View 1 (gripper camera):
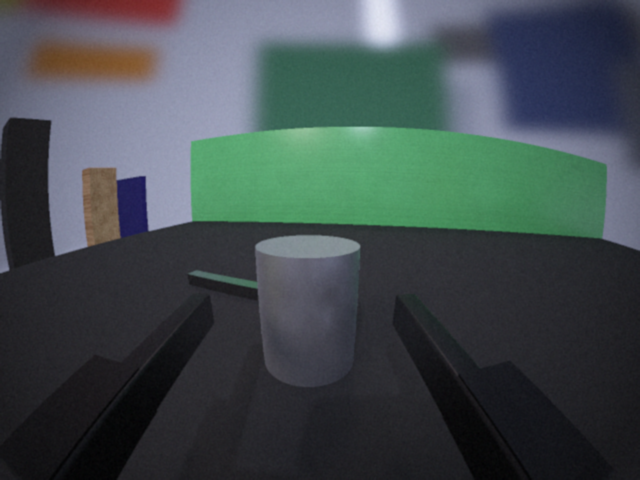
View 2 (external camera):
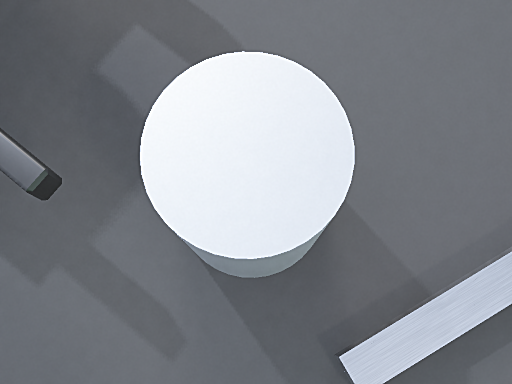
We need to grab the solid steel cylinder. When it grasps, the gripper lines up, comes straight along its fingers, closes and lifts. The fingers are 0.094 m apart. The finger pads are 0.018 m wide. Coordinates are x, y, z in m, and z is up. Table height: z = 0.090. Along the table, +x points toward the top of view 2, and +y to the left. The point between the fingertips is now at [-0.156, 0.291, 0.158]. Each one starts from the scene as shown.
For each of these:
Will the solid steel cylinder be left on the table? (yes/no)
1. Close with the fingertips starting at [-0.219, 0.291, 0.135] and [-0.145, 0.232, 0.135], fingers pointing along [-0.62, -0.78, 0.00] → yes
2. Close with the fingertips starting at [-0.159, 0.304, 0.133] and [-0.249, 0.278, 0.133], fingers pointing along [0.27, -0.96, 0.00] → yes
